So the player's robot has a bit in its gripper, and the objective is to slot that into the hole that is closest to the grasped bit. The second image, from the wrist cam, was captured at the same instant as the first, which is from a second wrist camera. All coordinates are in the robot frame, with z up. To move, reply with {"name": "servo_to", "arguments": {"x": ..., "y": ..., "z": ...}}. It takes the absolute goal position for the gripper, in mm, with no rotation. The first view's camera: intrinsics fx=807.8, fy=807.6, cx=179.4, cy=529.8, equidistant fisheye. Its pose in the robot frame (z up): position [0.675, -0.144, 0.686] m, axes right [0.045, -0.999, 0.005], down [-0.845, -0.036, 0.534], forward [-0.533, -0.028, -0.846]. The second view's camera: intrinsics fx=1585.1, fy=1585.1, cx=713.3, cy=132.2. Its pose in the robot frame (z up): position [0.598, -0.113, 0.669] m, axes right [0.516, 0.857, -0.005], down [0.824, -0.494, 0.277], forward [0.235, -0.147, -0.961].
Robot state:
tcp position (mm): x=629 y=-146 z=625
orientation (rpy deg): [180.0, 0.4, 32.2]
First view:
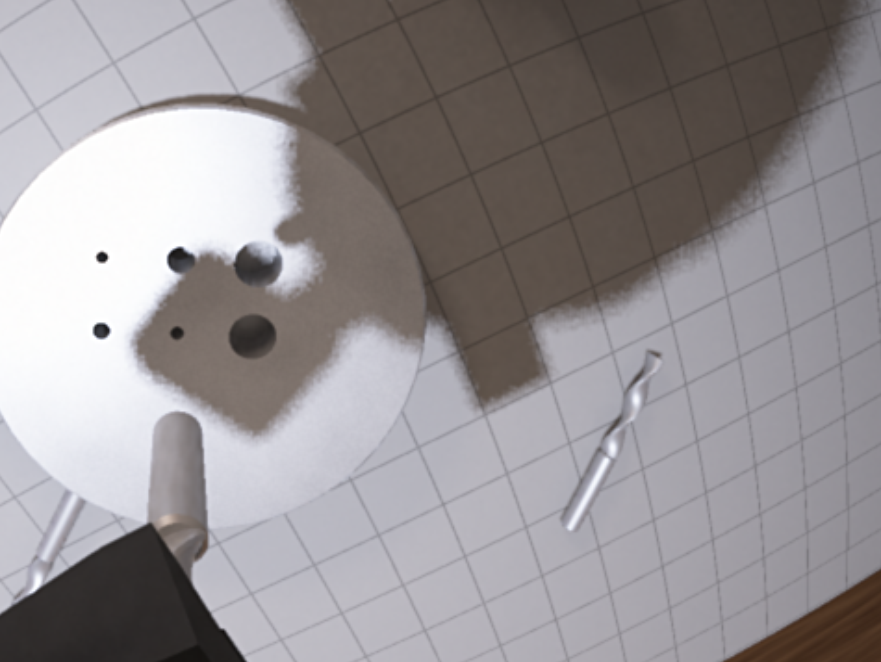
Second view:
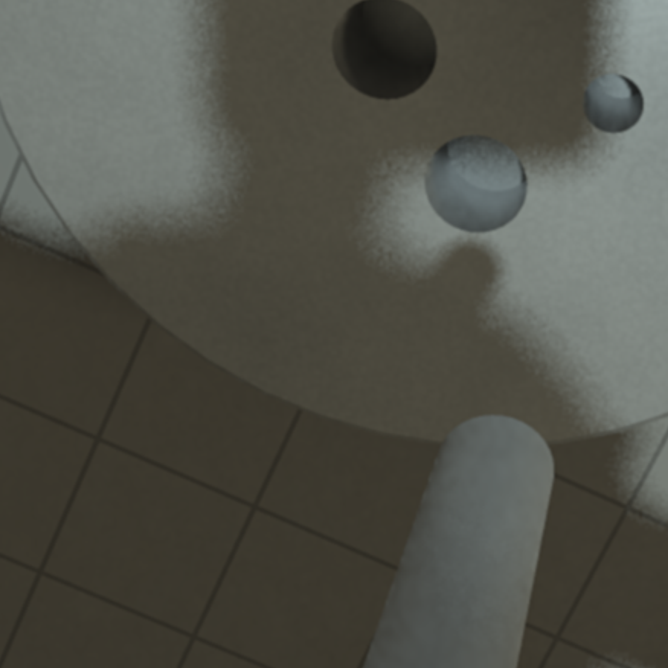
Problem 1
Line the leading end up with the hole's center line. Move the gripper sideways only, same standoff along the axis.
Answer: {"name": "servo_to", "arguments": {"x": 632, "y": -147, "z": 625}}
